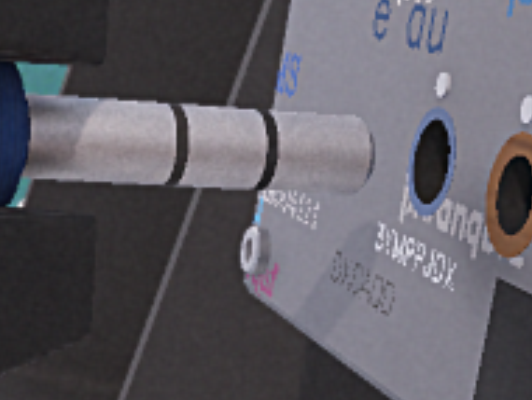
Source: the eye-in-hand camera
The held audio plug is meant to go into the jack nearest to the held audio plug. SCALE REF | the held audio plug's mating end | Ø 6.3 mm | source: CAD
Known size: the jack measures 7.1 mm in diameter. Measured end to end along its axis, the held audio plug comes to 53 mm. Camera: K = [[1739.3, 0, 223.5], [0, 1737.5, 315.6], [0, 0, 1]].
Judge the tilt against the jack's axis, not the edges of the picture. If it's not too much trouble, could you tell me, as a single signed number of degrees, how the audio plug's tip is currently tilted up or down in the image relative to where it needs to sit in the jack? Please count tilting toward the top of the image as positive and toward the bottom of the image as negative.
+4°

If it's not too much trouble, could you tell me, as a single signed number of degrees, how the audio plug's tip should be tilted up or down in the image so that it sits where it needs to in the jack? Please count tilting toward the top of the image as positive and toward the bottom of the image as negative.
-4°

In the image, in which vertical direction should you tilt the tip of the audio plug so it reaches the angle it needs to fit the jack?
Down

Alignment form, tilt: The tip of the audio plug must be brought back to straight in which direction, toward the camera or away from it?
The tip must be brought back 5° toward the camera.
